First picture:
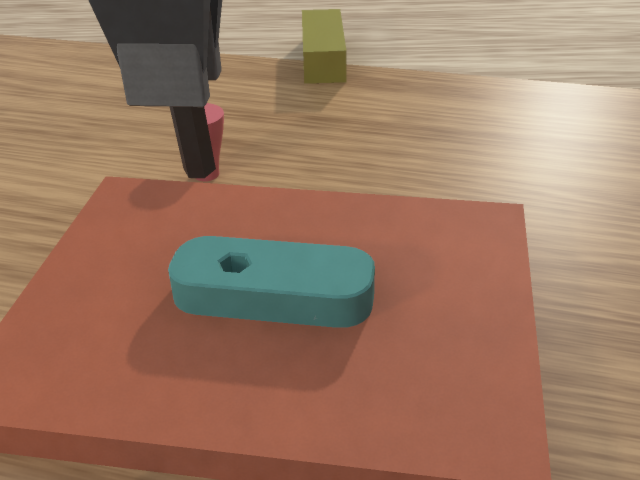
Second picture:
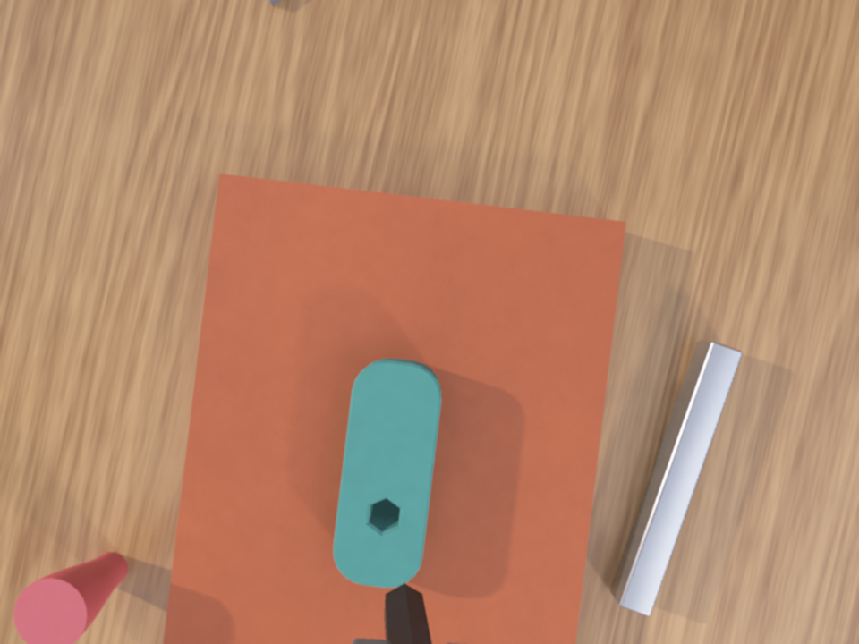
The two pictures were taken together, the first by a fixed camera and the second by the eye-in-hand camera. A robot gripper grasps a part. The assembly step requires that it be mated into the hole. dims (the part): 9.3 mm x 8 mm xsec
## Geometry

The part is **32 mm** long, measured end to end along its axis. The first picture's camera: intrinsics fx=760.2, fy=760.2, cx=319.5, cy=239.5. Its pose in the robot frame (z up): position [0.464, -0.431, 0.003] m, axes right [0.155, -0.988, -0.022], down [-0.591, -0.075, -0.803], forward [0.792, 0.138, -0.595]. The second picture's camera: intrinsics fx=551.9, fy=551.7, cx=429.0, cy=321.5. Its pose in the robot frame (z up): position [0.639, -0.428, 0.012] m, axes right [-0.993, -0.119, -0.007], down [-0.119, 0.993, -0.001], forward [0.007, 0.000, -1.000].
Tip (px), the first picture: (200, 170)
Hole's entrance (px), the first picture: (234, 262)
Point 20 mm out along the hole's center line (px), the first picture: (228, 210)
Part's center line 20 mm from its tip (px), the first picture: (187, 110)
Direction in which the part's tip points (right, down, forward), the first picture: [0.06, 0.73, 0.69]
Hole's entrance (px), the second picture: (384, 516)
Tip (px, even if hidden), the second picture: (403, 603)
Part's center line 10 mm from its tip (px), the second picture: (406, 630)
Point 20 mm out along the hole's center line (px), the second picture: (377, 544)
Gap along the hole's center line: 38.4 mm
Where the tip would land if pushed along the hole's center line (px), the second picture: (410, 534)
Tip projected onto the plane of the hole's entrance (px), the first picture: (214, 277)

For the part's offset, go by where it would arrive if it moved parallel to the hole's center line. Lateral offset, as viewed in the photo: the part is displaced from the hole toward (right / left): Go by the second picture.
Right

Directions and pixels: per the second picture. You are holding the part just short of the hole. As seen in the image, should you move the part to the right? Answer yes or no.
No

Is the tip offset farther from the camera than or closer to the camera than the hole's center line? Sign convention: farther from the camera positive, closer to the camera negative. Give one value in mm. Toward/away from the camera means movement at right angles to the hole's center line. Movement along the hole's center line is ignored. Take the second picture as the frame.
3.9

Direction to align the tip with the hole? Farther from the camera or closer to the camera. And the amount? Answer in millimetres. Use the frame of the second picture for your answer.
Closer, 3.9 mm

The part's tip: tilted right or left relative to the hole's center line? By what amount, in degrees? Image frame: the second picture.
Left, 7°

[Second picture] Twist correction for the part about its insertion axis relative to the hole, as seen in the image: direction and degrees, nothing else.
clockwise 4°

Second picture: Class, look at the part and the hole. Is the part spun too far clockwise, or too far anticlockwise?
anticlockwise
